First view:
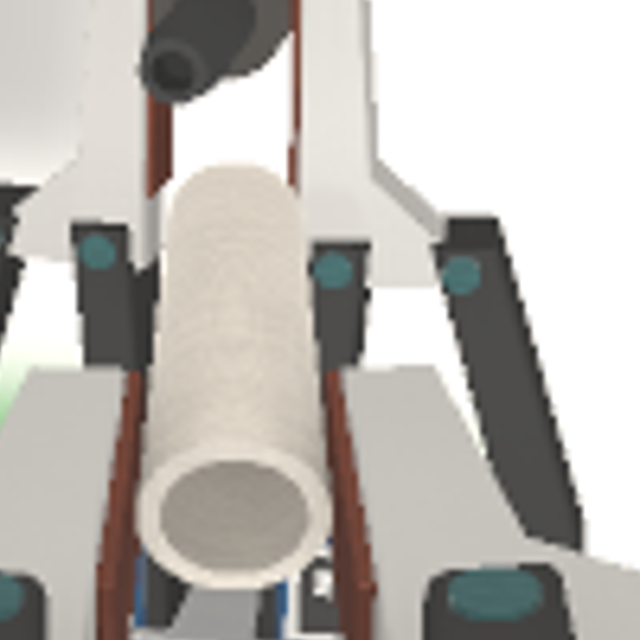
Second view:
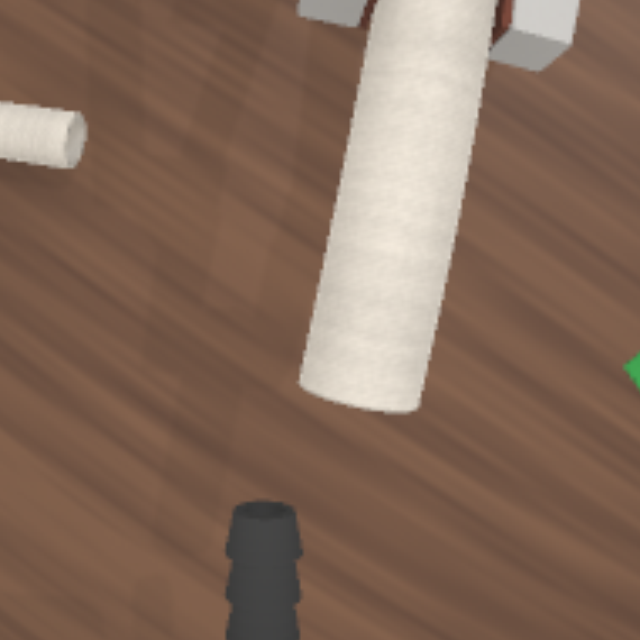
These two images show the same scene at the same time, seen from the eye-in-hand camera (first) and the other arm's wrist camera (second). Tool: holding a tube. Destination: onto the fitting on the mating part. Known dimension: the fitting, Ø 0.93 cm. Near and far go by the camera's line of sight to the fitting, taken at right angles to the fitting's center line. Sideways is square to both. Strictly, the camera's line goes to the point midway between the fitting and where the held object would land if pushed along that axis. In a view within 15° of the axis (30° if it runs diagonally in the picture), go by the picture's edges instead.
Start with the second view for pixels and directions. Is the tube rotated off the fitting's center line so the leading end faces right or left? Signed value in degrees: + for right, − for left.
-11

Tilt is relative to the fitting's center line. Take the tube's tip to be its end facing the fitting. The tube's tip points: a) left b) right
a

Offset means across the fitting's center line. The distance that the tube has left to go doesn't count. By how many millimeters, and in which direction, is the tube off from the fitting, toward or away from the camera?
9.1 mm toward the camera

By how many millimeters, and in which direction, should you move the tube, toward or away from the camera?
9.1 mm away from the camera

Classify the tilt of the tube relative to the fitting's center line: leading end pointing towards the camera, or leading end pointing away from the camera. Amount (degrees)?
Away, 1 deg

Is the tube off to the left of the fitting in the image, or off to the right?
It's off to the right.

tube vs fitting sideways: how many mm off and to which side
10.0 mm, right

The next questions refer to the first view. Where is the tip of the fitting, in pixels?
x=172, y=72

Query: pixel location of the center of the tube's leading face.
x=235, y=220

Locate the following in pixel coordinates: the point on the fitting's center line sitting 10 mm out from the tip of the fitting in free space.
x=149, y=102

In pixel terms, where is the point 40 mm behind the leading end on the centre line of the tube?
x=234, y=447

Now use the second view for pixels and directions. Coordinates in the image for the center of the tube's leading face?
x=358, y=396

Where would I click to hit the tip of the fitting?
x=264, y=509

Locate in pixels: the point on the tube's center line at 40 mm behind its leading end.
x=433, y=19

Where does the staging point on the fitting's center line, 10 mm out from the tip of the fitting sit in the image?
x=265, y=428

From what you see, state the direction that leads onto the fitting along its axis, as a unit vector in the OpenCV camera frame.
[-0.01, 1.00, -0.02]

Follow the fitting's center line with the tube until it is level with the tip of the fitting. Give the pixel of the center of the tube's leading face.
x=353, y=537

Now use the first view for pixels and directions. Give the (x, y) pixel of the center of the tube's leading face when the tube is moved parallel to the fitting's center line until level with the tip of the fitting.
x=263, y=164
